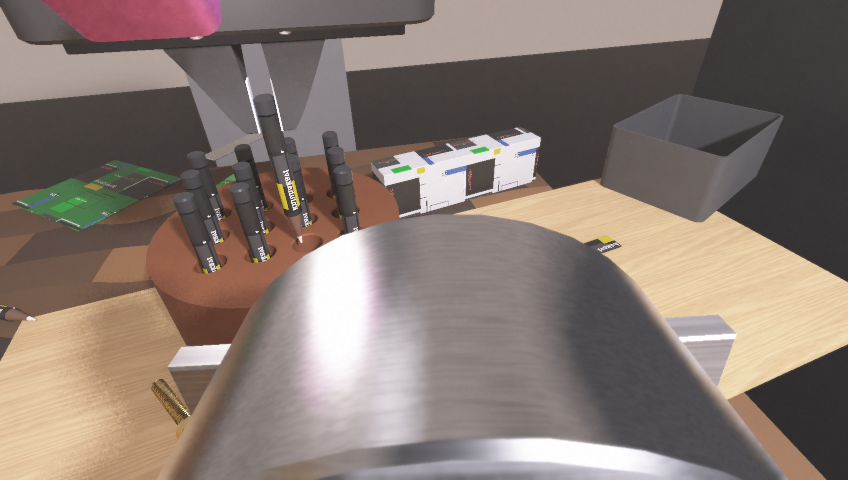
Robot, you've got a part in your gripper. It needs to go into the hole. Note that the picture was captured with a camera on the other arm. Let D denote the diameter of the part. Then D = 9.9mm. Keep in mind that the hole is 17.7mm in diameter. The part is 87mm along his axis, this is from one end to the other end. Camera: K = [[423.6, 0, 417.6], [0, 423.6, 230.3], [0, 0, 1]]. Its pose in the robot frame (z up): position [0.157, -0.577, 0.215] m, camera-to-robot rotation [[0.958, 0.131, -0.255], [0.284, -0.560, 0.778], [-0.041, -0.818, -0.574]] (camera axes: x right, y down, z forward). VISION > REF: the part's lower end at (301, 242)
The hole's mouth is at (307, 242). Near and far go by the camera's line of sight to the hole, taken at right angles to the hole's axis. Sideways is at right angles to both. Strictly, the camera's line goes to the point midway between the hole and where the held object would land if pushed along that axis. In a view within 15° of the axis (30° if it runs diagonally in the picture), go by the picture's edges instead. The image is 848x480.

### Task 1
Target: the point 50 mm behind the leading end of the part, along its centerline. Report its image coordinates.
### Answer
(281, 166)

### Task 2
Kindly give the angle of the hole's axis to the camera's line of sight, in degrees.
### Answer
56 degrees

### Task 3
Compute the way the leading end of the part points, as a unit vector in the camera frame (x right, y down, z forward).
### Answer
[0.05, 0.82, 0.58]

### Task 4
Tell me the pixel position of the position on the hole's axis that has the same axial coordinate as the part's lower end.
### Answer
(307, 241)

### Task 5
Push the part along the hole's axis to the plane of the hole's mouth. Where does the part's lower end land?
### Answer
(301, 244)

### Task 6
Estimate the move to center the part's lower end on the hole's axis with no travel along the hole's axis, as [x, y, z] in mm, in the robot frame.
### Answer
[2.5, 2.3, 0.0]

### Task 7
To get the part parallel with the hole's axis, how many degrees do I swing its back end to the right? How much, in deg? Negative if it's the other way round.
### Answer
1

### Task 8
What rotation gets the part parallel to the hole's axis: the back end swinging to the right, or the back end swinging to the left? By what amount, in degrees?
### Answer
Right, 1 degree

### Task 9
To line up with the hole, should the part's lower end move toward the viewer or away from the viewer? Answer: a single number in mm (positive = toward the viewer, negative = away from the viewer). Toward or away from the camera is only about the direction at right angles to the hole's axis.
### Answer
0

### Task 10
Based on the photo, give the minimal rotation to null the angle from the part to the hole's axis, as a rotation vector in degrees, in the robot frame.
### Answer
[0, 1, 0]

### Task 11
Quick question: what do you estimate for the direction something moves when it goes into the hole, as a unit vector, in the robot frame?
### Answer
[0.00, 0.00, -1.00]

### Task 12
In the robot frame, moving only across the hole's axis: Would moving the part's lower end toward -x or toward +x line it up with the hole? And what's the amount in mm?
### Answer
+x, 3 mm

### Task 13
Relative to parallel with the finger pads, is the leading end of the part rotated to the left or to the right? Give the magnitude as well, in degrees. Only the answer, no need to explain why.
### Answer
Right, 2 degrees

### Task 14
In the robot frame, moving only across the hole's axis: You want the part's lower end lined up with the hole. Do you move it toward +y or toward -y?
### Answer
+y

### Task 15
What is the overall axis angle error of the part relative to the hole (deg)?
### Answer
1 degree
